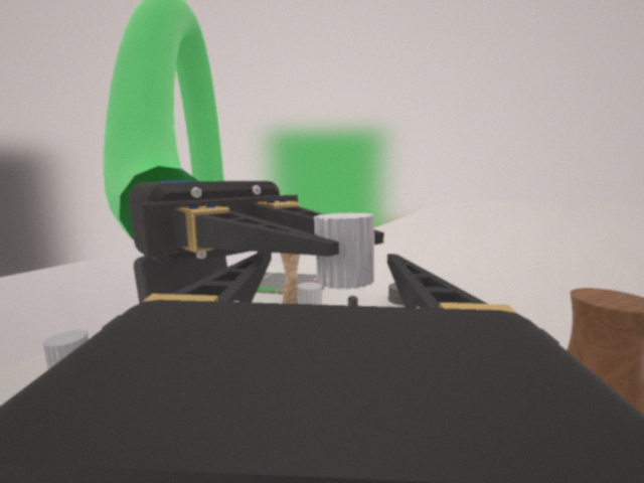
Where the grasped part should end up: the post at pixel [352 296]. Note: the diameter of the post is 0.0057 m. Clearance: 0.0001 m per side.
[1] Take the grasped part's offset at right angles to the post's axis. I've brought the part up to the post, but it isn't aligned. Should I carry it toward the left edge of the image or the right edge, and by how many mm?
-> The right edge, 3.1 mm

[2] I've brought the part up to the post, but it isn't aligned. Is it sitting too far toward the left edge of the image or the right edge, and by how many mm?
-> The left edge, 3.1 mm

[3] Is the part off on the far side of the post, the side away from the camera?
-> No

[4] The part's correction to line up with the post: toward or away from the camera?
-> Away
